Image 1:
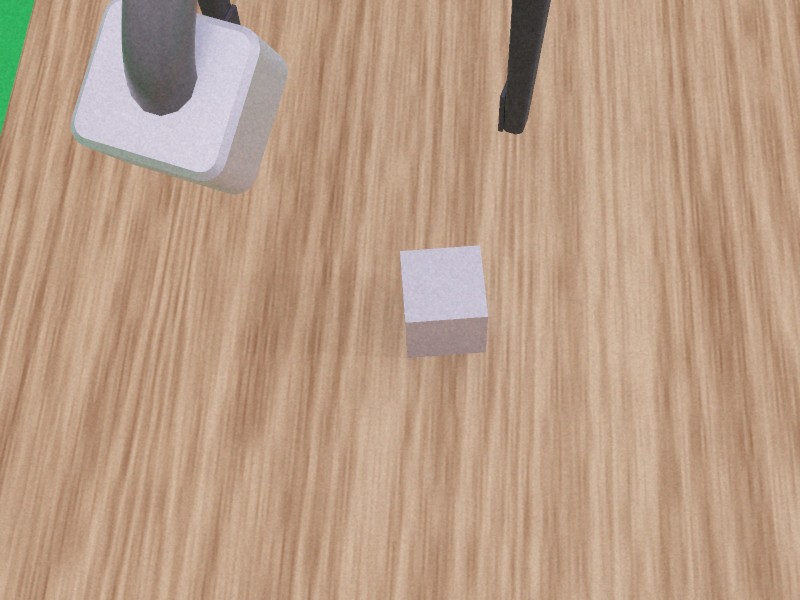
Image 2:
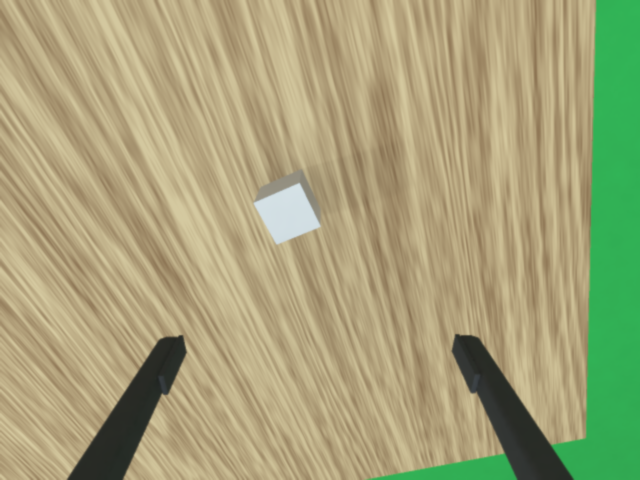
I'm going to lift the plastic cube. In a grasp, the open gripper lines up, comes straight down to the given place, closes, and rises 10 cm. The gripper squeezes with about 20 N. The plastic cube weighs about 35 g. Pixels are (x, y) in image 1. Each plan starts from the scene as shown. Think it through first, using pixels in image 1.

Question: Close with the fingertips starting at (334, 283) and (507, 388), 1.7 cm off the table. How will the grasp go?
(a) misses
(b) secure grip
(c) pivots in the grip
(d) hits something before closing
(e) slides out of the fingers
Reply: Way in: clear.
The fingers overlap it by 1.7 cm from their tips.
They meet a corner or a slope.
That's too steep for friction to hold.
Answer: e

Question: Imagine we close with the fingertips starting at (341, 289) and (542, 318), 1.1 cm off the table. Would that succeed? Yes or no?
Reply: Way in: clear.
The fingers overlap it by 2.3 cm from their tips.
Width at the pads: 3.6 cm
Once gripped, the pads press on it about 15° from head-on.
Weight: about 35 g
Center of mass: (443, 302), 0.2 cm horizontally from the middle of where it's gripped
The pads can hold that.
Answer: Yes

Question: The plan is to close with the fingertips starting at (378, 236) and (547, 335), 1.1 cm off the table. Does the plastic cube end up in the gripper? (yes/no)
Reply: Way in: clear.
The fingers overlap it by 2.2 cm from their tips.
They meet a corner or a slope.
That's too steep for friction to hold.
Answer: no

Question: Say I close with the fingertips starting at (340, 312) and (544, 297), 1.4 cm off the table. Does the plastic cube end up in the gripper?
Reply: Way in: clear.
The fingers overlap it by 2.0 cm from their tips.
Width at the pads: 3.3 cm
Once gripped, the pads press on it head-on.
Weight: about 35 g
Center of mass: (443, 302), 0.1 cm horizontally from the middle of where it's gripped
The pads can hold that.
Answer: Yes.

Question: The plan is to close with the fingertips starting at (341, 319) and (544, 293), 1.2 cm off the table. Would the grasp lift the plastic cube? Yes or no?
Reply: Way in: clear.
The fingers overlap it by 2.2 cm from their tips.
Width at the pads: 3.4 cm
Once gripped, the pads press on it head-on.
Weight: about 35 g
Center of mass: (443, 302), 0.1 cm horizontally from the middle of where it's gripped
The pads can hold that.
Answer: Yes
